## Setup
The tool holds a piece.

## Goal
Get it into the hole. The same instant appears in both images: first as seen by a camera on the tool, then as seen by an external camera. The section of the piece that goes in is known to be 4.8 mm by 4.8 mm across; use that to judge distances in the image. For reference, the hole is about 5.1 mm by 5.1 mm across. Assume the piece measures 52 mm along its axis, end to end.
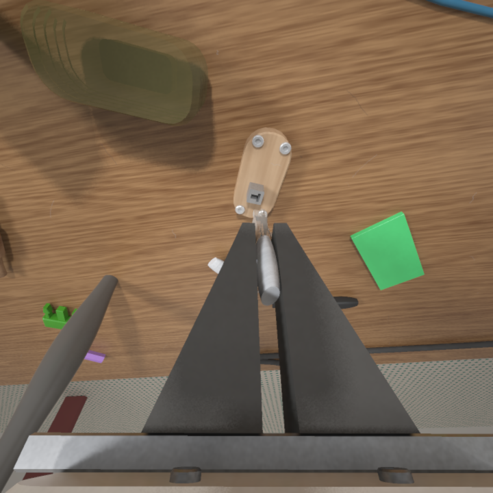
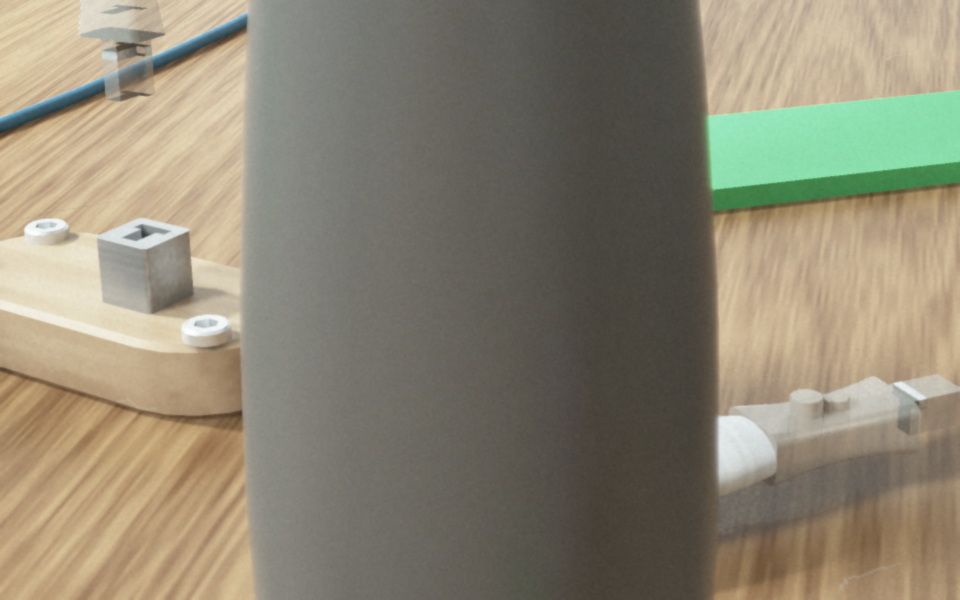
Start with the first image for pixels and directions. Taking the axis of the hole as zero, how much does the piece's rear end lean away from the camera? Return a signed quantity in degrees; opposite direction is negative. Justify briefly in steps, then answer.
If it were straight, the piece would be seen about 33° from end-on
It's seen about 32° from end-on
Its rear end leans 33 - 32 = 1° toward the camera, so its tip points away from the camera
Answer: -1
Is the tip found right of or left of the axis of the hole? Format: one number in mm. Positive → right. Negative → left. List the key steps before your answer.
Tip at (258,212), hole at (255,197)
Gap along the axis ≈ 17.1 mm
Pushed straight in, it lands at (256,195)
Its miss has a component of 1.7 px right
Scale that way ≈ 1.8 px/mm
Offset = 1.7 / 1.8 = 0.9 mm
Answer: 0.9
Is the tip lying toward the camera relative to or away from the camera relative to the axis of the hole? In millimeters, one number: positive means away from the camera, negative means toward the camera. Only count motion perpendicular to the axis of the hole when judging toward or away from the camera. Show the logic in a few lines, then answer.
The first image: tip at (258,212), hole at (255,197)
The second image: tip at (126,96), hole at (142,233)
Let g be the gap along the axis, d the offset away from the first image's camera, and s the offset to the right in the first image
s ≈ 0.9 mm
In the first image it looks 7.3 mm out along the axis: 0.48 g + 0.88 d - 0.01 s = 7.3
In the second image it looks 16.6 mm out along the axis: 0.94 g - 0.15 d + 0.3 s = 16.6
Solving: g = 17.2 mm, d = -1.1 mm
Answer: -1.1
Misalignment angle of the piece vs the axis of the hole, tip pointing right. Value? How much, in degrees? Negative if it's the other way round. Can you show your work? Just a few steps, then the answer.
Tip at (258,212)
50 mm back along its center line: (269,292)
If it were straight, that would be at (263,294)
The difference has a component of 5.9 px right
At about 3.05 px/mm, that's 5.9 / 3.05 = 1.9 mm
Its rear end leans asin(1.9 / 50) = 2° that way, so its tip points left
Answer: -2
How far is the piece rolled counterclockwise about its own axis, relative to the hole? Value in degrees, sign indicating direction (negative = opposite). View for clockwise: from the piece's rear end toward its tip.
3
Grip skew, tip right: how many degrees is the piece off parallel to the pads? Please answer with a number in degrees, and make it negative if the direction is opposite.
-2
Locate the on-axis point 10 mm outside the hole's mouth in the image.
(255,206)
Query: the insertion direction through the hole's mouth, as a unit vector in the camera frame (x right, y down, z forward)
[0.00, -0.66, 0.75]
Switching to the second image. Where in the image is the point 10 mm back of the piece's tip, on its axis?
(120,14)
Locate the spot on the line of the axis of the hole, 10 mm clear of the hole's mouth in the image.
(136,155)
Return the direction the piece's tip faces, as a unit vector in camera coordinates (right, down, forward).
[0.02, 0.94, 0.34]
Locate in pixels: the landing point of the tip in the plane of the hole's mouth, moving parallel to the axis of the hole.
(137,230)
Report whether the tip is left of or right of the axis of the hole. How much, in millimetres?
left, 0.6 mm
